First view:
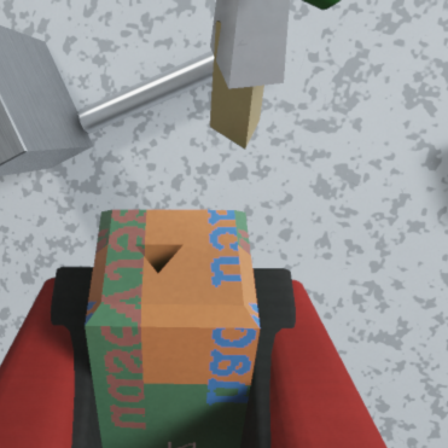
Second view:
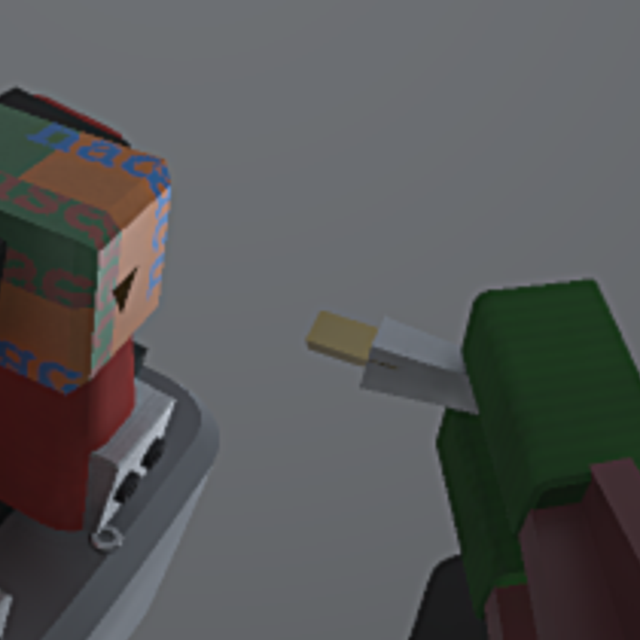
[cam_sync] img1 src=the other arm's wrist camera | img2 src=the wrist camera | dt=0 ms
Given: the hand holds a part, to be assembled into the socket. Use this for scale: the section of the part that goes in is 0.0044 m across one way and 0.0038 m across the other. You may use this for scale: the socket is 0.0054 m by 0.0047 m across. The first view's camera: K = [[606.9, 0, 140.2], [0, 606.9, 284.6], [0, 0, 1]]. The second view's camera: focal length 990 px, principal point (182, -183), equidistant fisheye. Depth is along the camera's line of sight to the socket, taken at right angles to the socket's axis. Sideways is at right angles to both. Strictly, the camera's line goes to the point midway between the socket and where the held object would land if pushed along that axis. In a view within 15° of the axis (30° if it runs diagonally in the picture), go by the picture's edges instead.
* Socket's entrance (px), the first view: (158, 254)
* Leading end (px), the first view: (238, 133)
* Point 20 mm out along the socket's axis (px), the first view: (156, 80)
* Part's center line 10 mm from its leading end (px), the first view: (250, 15)
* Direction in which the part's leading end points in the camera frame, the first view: [0.03, 0.67, 0.74]
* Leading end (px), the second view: (311, 332)
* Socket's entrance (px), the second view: (124, 290)
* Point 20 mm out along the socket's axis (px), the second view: (325, 357)
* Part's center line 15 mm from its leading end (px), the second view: (459, 378)
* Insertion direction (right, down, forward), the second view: [-0.90, -0.15, 0.40]
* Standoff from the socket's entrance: 17 mm
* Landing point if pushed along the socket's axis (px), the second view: (154, 281)
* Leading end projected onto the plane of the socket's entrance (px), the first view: (224, 275)
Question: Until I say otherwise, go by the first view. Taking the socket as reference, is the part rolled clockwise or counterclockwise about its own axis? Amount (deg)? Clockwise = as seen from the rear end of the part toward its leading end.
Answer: Counterclockwise, 10°
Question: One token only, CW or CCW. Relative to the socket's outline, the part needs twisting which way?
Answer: CW
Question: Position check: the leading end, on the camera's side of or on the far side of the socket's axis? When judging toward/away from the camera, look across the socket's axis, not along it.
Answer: Camera's side
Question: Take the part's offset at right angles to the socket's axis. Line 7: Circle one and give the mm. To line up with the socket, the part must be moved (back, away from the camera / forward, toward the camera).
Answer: Back, away from the camera, 3 mm
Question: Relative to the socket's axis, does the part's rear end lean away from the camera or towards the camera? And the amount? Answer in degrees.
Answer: Towards, 2°
